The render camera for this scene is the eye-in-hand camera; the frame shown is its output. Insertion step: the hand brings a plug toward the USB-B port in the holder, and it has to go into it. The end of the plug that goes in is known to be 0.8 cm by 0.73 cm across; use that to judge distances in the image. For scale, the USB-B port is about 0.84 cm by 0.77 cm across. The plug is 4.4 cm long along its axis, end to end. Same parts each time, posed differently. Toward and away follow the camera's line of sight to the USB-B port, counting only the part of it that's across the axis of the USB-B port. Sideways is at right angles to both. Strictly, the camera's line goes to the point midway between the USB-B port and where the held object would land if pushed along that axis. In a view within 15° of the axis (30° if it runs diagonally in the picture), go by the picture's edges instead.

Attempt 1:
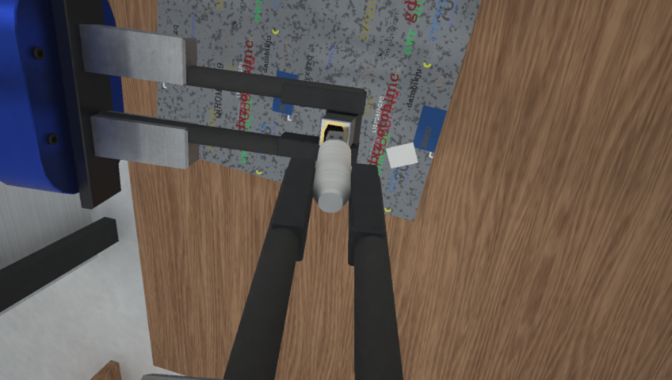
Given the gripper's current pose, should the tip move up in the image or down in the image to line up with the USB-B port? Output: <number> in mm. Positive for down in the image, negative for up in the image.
-1

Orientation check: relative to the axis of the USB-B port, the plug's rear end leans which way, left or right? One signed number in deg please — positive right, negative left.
+9.6

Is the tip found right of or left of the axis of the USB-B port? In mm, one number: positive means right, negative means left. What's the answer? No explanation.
+2

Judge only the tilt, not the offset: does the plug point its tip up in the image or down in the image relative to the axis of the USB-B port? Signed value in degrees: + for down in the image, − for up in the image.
-10.9

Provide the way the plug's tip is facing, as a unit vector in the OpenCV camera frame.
[0.04, -0.53, 0.84]

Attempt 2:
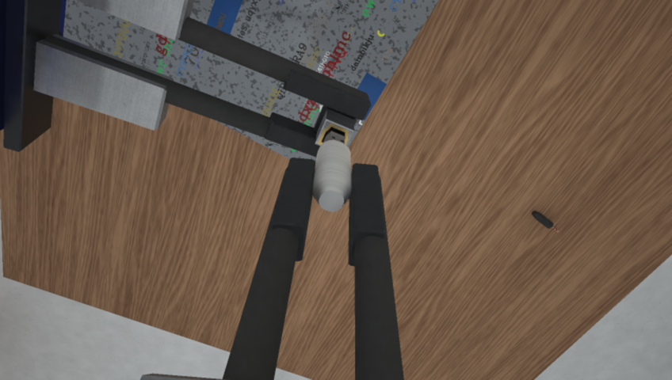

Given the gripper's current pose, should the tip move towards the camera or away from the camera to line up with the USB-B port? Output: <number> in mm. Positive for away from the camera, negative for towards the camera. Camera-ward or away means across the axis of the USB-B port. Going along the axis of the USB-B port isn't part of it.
0

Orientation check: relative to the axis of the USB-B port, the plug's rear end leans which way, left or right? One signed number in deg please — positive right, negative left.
+0.4

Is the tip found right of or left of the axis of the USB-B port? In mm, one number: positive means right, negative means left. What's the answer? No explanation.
0

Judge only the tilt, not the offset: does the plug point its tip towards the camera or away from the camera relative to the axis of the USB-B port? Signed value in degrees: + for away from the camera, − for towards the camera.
-0.1

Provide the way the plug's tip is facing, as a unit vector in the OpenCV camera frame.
[0.02, -0.51, 0.86]

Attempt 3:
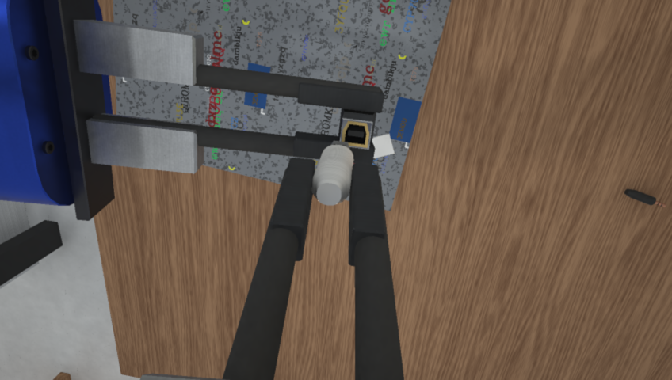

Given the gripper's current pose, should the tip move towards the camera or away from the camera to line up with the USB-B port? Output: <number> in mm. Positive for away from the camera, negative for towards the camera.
-6

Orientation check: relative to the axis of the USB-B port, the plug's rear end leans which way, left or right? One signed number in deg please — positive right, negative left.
0.0

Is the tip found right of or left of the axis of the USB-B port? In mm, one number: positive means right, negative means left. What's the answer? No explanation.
-5

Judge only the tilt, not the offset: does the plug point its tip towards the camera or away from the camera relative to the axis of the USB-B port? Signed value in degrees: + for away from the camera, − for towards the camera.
0.0

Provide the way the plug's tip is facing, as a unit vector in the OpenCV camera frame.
[0.08, -0.39, 0.92]

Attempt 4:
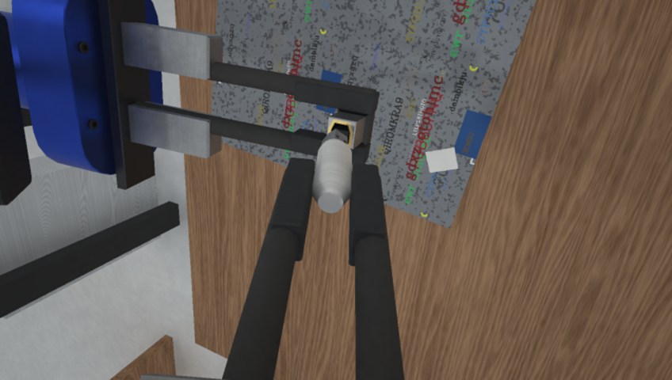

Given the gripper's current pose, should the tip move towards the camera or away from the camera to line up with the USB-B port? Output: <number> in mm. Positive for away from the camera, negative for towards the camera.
+1

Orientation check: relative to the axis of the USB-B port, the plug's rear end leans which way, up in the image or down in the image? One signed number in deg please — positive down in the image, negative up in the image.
+19.8

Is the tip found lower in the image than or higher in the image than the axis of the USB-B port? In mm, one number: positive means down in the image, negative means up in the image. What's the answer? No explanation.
+1

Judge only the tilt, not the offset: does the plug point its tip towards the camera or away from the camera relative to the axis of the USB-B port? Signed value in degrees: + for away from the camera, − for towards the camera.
+9.7

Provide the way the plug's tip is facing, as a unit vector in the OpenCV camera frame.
[0.04, -0.53, 0.84]

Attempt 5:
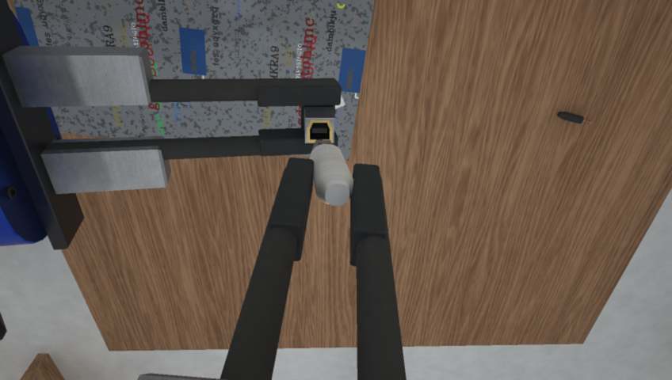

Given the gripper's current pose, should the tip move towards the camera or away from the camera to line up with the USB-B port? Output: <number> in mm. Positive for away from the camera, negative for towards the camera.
-2

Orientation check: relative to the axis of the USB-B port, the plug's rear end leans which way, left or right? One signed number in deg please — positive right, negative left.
+3.1

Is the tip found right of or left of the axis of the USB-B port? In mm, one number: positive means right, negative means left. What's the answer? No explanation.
0

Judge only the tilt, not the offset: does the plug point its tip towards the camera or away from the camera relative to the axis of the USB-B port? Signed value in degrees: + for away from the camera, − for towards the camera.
+8.3

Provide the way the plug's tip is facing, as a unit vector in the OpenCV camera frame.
[-0.13, -0.41, 0.91]
